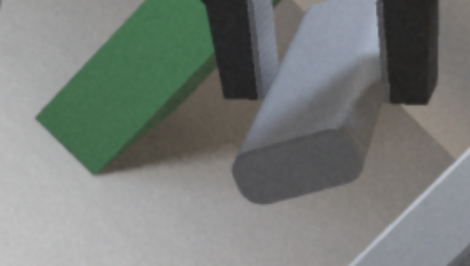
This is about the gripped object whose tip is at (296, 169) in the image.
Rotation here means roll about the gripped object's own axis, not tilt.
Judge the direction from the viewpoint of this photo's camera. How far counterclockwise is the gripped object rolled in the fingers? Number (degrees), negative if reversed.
+16
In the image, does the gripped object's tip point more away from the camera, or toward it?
Toward
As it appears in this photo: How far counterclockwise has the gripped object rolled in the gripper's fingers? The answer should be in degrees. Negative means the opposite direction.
+16
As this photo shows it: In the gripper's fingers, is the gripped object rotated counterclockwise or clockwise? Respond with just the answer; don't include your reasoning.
Counterclockwise
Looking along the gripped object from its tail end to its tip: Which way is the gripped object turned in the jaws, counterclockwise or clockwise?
Clockwise
